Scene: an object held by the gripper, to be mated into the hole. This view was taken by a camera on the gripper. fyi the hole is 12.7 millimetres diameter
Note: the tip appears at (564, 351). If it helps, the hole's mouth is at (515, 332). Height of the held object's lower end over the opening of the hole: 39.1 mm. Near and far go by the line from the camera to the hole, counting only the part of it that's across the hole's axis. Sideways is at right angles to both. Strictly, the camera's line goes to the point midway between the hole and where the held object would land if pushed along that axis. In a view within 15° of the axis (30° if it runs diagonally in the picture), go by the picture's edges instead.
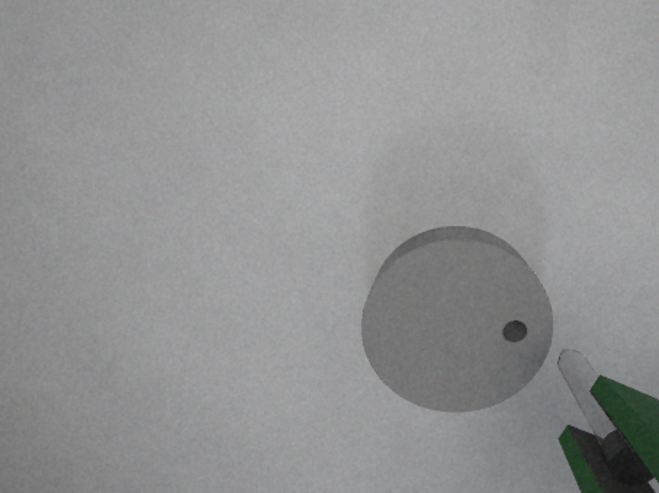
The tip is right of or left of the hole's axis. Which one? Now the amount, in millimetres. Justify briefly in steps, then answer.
Tip at (564, 351), hole at (515, 332)
Gap along the axis ≈ 39.1 mm
Pushed straight in, it lands at (541, 313)
Its miss has a component of 31.7 px right
Scale that way ≈ 1.96 px/mm
Offset = 31.7 / 1.96 = 16.2 mm
So: 16.2 mm right
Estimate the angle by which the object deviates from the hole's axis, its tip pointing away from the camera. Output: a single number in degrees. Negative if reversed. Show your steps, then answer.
If it were straight, the object would be seen about 33° from end-on
It's seen about 31° from end-on
Its tail end leans 33 - 31 = 2° closer to the camera, so its tip points farther from the camera
So: +2
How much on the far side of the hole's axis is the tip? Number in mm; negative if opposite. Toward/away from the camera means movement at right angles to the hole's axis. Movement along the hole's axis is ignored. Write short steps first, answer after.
Tip at (564, 351), hole at (515, 332)
Gap along the axis ≈ 39.1 mm
Pushed straight in, it lands at (541, 313)
Its miss has a component of 5.6 px closer to the camera
Scale that way ≈ 1.73 px/mm
Offset = 5.6 / 1.73 = 3.2 mm
So: -3.2
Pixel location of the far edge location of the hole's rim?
(520, 341)
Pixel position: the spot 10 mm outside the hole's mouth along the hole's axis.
(519, 341)
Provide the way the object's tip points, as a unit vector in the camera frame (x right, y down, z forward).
[0.05, -0.30, 0.95]
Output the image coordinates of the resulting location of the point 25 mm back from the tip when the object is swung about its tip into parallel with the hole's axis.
(585, 384)
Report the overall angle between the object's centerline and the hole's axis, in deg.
2
